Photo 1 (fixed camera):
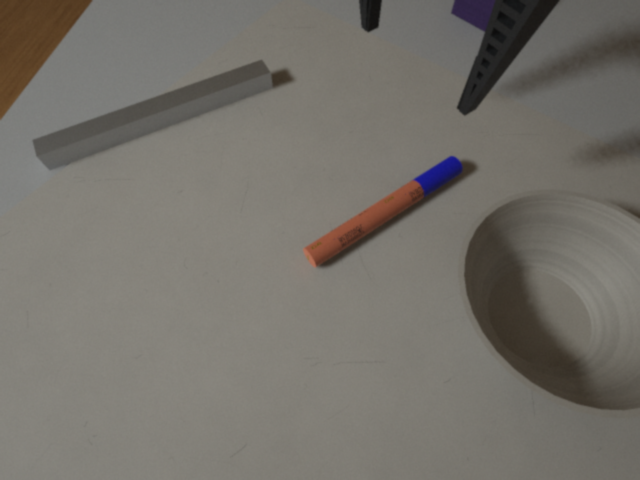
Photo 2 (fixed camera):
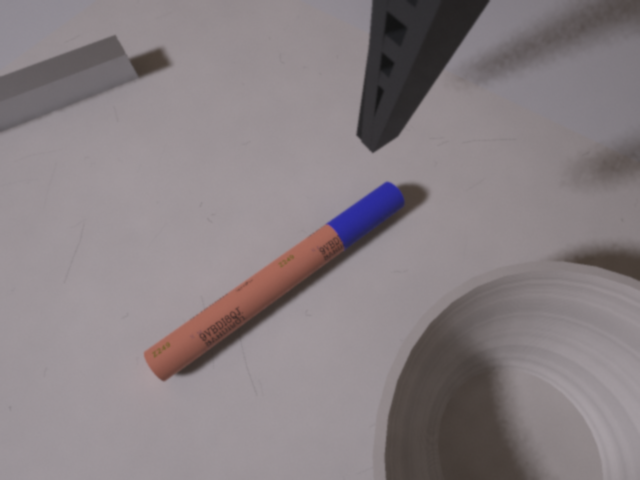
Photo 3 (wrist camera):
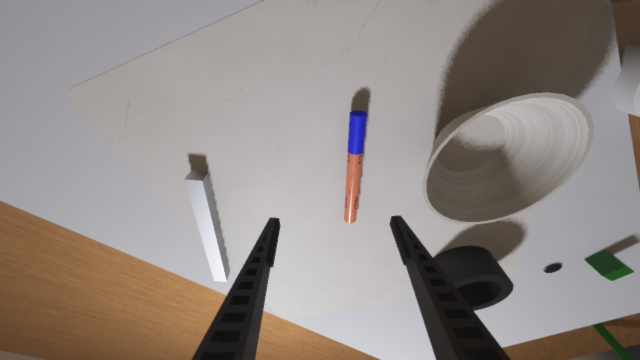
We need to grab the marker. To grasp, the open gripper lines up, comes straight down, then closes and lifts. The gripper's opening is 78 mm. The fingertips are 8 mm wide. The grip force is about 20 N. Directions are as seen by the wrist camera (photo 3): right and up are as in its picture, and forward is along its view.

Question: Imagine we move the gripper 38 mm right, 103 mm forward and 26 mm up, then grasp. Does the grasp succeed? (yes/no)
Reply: yes

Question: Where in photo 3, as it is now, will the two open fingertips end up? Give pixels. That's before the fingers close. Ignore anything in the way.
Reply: (328, 183) and (395, 182)

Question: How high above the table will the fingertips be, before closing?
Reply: 7 mm
